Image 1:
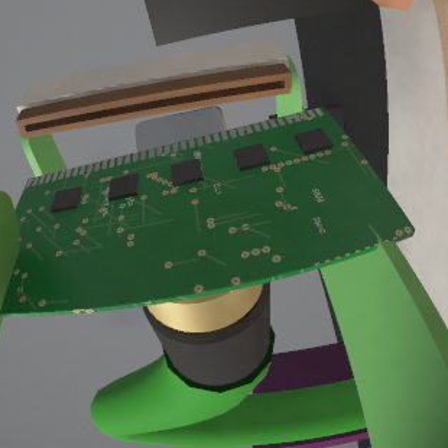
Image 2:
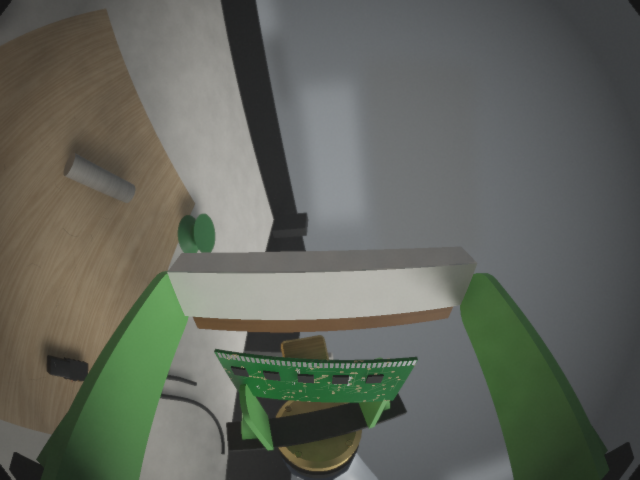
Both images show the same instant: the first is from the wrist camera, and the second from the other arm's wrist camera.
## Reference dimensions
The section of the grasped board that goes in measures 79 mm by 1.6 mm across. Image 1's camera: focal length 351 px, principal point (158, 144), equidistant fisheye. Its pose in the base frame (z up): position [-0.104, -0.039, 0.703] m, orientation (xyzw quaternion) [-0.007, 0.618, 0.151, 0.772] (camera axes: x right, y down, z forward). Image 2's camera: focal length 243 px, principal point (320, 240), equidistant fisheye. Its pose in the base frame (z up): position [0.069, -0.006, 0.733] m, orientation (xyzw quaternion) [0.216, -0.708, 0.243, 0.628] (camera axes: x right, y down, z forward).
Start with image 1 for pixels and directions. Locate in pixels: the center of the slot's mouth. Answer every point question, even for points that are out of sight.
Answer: (150, 105)
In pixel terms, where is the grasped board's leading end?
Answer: (169, 146)
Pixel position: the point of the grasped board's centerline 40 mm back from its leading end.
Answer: (179, 286)
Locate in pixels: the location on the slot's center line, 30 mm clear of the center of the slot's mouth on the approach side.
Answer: (152, 173)
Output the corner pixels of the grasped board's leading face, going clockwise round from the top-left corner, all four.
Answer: (33, 177), (316, 107), (316, 113), (36, 181)
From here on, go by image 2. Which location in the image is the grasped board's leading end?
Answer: (314, 360)
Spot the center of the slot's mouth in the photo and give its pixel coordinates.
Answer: (326, 323)
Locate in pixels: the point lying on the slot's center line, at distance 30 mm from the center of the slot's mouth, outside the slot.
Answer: (324, 371)
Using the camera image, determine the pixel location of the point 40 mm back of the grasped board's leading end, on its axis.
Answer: (315, 399)
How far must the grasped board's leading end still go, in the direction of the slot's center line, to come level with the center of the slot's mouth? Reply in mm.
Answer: 19.3 mm
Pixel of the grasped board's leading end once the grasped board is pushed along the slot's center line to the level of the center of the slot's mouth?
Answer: (313, 327)
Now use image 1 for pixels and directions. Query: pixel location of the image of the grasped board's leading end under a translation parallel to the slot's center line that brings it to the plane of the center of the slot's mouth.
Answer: (166, 107)
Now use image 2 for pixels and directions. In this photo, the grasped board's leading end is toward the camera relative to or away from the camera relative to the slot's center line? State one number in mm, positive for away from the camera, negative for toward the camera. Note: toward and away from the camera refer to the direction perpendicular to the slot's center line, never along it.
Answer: -1.8
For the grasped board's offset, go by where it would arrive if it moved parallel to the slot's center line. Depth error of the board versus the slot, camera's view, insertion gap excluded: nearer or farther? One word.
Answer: nearer
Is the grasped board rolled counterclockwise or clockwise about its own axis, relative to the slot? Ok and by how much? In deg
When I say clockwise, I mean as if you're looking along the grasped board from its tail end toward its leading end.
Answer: Counterclockwise, 5.7°
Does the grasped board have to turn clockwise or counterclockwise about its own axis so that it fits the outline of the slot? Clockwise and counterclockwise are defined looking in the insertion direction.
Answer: Clockwise
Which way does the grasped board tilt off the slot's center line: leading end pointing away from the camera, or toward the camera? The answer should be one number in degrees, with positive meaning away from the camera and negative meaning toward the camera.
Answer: -2.9
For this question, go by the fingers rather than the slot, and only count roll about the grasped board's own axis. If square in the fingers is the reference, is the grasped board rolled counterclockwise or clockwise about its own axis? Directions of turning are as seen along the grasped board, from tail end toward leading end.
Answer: Counterclockwise
